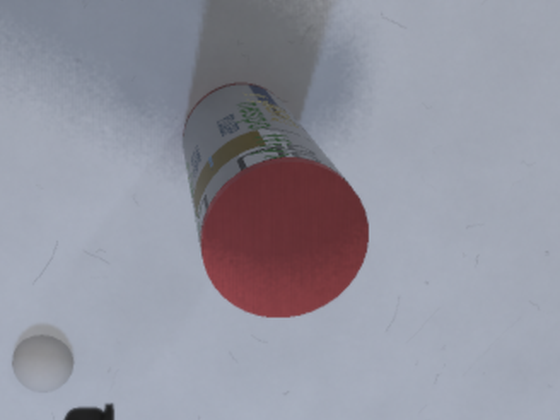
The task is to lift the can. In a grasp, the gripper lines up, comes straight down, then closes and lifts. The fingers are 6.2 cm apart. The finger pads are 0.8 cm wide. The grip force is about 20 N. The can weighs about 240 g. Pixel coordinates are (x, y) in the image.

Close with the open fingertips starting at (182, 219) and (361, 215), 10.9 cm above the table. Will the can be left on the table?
No.
